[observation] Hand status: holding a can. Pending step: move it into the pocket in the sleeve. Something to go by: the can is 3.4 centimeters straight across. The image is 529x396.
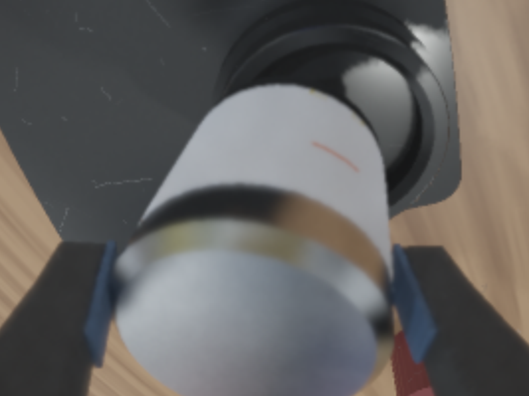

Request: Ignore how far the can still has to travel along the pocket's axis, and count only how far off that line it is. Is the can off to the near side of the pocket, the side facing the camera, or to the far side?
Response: near

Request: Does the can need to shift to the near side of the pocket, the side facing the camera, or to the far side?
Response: far

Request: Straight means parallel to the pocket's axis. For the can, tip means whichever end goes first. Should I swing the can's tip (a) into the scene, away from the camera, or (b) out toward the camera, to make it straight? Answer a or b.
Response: b

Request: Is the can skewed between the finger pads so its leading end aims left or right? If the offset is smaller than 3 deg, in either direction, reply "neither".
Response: right

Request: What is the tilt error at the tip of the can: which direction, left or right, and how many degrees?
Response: Right, 7°

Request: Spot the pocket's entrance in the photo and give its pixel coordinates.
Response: [334, 143]

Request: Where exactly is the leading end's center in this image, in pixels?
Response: [288, 159]

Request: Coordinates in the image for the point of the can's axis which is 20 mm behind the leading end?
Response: [272, 225]

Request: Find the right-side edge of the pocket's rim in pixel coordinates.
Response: [425, 134]

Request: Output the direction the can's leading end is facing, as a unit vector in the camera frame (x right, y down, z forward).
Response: [0.17, -0.51, 0.85]

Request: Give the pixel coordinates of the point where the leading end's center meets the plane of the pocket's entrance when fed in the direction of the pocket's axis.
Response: [288, 140]

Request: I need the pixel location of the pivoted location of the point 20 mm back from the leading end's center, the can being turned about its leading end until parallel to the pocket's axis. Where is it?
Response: [288, 228]

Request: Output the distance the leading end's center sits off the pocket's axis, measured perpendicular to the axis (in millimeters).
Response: 9.1 mm
